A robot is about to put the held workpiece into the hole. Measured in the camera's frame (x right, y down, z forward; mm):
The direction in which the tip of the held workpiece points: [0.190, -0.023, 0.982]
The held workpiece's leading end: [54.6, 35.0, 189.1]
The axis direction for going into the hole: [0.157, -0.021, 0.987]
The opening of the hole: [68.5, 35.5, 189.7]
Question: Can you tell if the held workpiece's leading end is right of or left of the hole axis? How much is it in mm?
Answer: 13.6 mm left
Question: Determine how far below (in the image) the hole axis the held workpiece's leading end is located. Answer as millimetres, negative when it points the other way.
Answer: -0.6
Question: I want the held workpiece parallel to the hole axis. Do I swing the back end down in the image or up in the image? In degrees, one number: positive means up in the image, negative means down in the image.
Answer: 0
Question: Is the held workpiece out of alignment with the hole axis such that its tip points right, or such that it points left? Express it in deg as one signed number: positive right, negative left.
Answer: 2
